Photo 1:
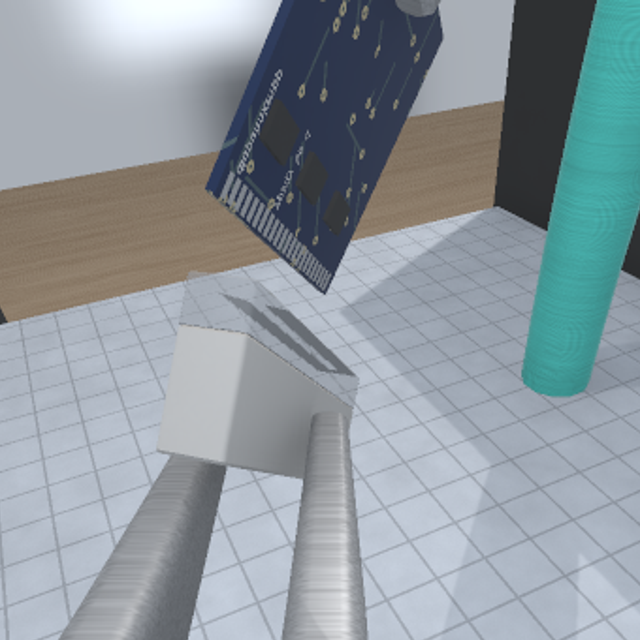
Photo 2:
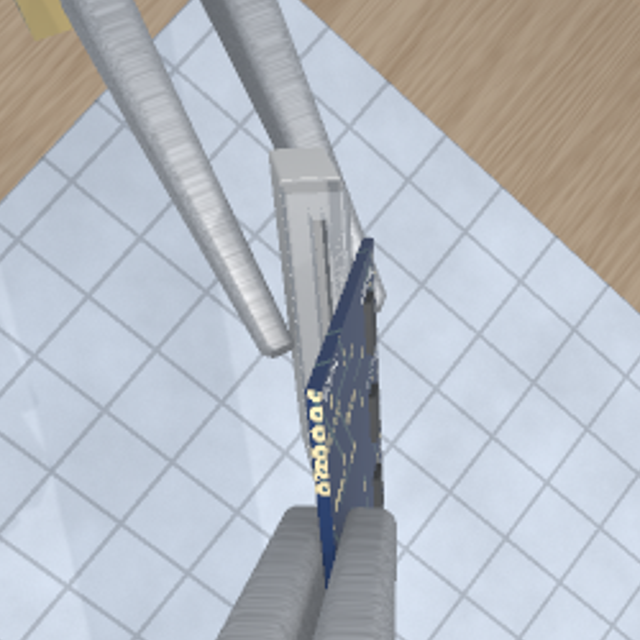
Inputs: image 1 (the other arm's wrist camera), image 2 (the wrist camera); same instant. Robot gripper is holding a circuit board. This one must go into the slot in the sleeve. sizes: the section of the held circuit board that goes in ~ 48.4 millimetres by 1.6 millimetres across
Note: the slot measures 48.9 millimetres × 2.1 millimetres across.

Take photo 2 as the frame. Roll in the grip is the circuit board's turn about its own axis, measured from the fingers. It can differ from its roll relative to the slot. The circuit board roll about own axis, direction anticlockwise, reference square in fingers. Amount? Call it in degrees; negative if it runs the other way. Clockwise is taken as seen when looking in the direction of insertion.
0
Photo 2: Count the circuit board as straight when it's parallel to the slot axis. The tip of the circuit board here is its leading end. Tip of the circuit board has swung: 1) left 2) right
2
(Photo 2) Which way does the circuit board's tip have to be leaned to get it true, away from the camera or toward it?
Toward
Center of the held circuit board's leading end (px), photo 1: (278, 254)
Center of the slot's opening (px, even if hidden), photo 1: (295, 337)
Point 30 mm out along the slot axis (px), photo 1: (328, 164)
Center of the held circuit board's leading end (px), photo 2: (375, 390)
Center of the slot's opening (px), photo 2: (331, 364)
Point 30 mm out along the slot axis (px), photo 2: (363, 455)
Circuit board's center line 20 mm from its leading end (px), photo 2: (362, 447)
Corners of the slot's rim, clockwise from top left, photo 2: (313, 221), (326, 220), (346, 476), (335, 478)
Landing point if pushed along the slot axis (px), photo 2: (360, 354)
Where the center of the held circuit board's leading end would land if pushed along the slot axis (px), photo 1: (264, 330)
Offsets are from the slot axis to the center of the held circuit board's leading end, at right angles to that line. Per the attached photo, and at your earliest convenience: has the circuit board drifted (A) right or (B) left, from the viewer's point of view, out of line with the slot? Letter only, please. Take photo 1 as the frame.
B
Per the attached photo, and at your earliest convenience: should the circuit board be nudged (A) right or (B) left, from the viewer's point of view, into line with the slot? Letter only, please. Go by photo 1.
A
